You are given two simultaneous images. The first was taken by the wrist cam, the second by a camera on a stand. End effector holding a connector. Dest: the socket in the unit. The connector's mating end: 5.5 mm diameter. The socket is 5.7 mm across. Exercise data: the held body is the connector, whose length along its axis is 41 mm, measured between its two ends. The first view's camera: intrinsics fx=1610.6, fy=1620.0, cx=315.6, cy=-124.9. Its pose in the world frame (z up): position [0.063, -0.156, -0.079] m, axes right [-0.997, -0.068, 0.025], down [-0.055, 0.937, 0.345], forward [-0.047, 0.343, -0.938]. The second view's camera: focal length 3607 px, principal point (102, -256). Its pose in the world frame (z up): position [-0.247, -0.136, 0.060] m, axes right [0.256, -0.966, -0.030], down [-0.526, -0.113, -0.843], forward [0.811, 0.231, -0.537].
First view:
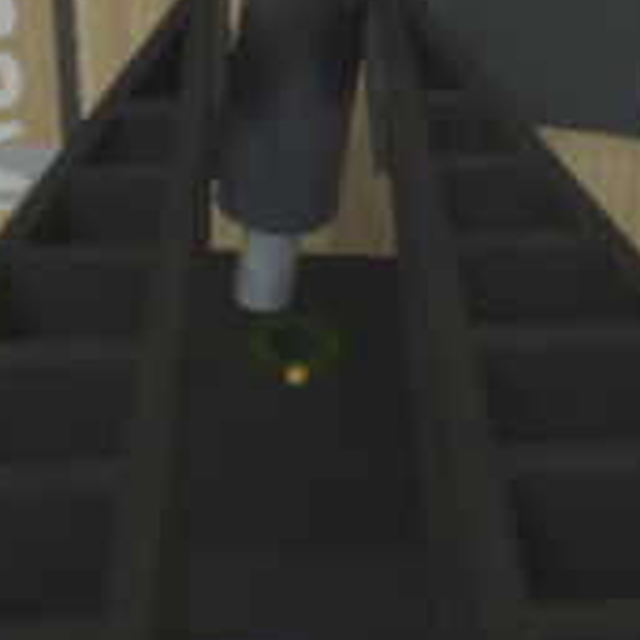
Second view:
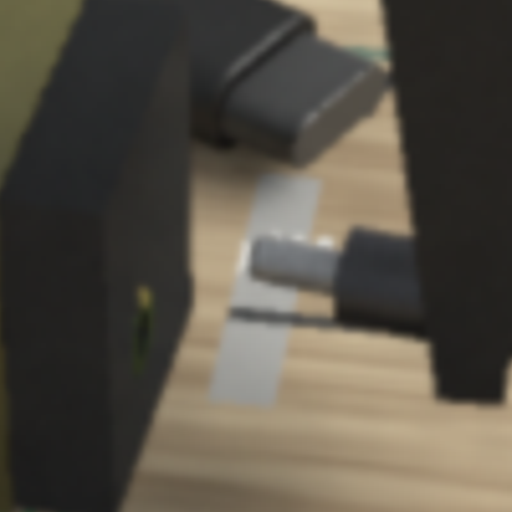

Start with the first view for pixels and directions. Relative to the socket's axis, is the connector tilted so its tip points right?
No
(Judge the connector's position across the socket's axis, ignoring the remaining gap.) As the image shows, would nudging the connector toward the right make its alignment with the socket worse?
No
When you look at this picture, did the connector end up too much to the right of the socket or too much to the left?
left
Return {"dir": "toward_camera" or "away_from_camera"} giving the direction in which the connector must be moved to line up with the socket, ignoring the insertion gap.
{"dir": "away_from_camera"}
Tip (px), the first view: (261, 301)
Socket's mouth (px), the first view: (295, 342)
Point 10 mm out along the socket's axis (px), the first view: (302, 260)
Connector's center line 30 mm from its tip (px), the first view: (302, 17)
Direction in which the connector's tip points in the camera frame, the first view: [-0.13, 0.93, 0.34]
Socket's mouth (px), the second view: (142, 333)
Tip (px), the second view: (252, 256)
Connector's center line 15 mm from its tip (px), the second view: (380, 282)
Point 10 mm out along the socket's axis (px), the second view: (227, 347)
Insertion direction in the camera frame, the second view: [-0.97, -0.11, 0.23]
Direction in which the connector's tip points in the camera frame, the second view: [-0.95, -0.15, 0.28]
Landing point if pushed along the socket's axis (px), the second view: (149, 241)
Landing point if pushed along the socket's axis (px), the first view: (254, 405)
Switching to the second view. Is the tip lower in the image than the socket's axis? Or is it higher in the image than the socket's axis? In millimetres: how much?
Higher, 10.5 mm
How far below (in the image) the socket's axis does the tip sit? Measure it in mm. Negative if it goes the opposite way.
-10.5
